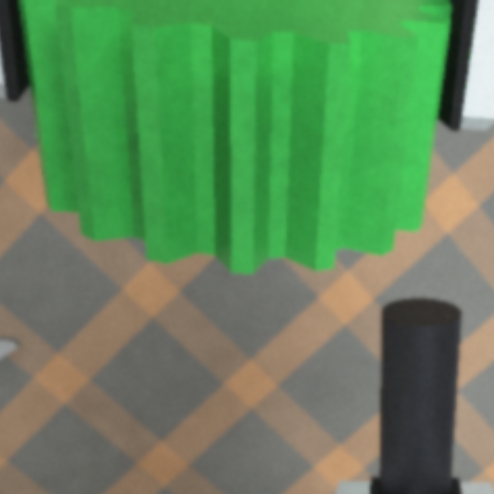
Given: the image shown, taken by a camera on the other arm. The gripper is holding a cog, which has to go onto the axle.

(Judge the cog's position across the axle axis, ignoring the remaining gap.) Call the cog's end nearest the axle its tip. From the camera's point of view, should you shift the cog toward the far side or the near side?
The near side

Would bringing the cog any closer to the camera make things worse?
No

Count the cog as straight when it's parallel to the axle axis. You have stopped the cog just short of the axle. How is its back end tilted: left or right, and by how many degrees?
Right, 5°

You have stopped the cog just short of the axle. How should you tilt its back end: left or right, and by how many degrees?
Left, 5°

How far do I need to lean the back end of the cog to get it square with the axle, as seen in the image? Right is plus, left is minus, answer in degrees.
-5°

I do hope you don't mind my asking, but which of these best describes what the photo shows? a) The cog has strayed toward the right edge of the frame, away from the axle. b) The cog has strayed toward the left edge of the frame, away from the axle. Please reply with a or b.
b

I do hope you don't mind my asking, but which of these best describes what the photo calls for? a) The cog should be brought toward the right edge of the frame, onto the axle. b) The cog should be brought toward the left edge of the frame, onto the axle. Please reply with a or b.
a

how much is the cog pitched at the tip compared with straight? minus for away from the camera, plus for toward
-8°

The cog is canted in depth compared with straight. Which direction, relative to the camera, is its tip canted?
Away from the camera

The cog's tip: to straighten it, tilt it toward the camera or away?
Toward, by 8°.
